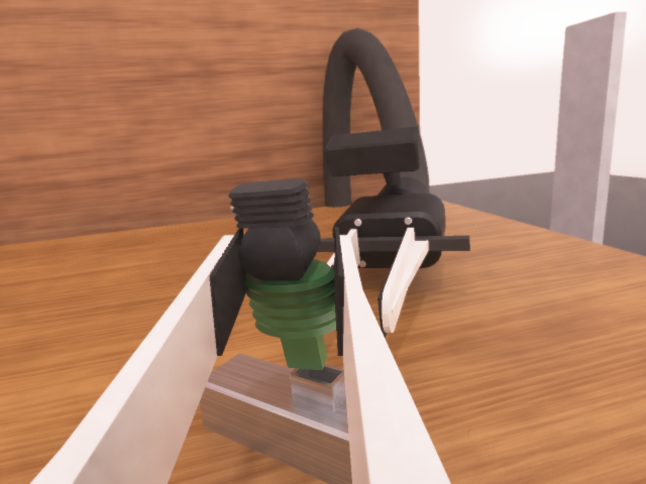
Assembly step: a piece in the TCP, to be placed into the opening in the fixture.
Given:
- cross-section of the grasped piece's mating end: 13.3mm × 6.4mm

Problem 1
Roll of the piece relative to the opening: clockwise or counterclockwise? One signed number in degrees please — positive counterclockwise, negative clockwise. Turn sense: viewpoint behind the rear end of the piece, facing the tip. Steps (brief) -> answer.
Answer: Across its tip, its midline runs from (291, 362) to (324, 364)
Matched to the opening, that would run from (293, 359) to (322, 367)
So it's rolled about 15° counterclockwise
So: 15
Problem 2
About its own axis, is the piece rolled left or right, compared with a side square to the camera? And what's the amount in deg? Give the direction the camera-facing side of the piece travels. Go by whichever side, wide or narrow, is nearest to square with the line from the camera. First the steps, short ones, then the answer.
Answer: Across its tip, its midline runs from (291, 362) to (324, 364)
Square to the camera, that would run from (290, 367) to (324, 358)
So it's rolled about 26° left
So: Left, 26°
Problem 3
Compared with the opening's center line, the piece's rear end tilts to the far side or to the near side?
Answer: Near side
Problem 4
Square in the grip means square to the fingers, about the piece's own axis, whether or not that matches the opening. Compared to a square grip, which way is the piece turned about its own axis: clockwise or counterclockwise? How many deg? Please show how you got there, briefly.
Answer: Across its tip, its midline runs from (291, 362) to (324, 364)
Square in the fingers, that would run from (290, 365) to (325, 361)
So it's rolled about 16° clockwise
So: Clockwise, 16°
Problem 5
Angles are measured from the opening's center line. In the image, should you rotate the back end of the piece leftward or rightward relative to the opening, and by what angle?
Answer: Rightward, 6°
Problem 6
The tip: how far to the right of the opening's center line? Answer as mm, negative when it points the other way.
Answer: -3.6
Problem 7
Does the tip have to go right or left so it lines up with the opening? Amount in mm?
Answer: Right, 3.6 mm
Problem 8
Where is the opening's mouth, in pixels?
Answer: (318, 372)
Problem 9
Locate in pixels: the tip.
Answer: (307, 363)
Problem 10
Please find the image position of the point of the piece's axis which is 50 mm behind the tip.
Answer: (279, 239)
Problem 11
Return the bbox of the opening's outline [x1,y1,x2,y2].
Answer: [295, 361, 342, 383]
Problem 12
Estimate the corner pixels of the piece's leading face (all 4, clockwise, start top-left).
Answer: (294, 356), (326, 358), (322, 370), (288, 368)
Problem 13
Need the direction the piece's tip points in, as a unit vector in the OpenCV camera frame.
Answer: [0.16, 0.89, 0.41]
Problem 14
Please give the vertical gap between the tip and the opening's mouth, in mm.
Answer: 3.2 mm
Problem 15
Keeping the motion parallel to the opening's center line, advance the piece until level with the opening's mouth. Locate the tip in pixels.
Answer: (308, 371)
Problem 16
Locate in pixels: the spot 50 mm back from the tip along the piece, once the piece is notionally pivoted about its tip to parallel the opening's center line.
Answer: (295, 229)
